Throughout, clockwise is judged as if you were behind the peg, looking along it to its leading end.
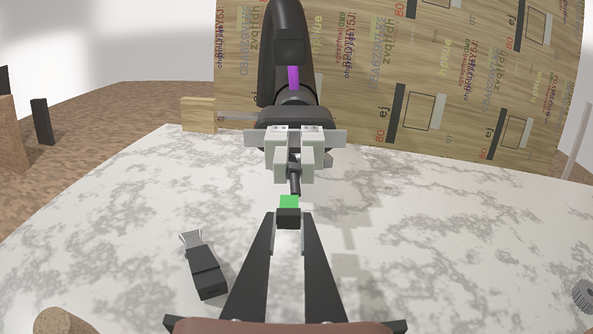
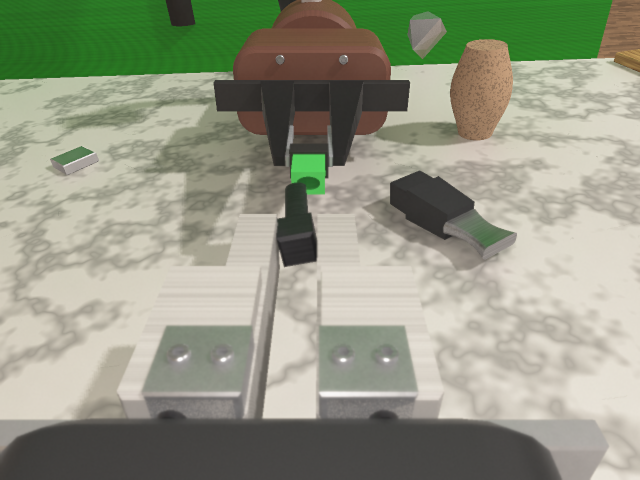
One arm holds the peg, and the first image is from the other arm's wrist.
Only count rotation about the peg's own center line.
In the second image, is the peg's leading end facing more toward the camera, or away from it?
Away
